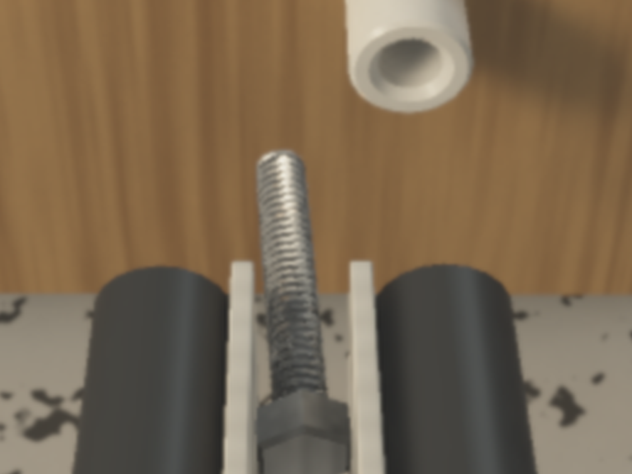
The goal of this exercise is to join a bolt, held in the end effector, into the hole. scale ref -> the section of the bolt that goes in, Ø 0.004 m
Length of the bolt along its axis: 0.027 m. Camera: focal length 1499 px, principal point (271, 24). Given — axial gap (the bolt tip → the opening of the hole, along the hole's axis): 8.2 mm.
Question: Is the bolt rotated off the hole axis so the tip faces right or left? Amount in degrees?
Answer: left, 4°
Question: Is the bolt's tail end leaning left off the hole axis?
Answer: no
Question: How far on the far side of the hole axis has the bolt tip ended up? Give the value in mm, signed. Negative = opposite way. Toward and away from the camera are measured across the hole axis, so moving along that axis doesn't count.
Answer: 2
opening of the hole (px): (411, 70)
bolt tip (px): (280, 166)
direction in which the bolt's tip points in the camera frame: [-0.05, -0.64, 0.77]
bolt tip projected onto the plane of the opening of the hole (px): (280, 97)
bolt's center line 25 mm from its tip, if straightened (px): (279, 433)
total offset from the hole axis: 11 mm
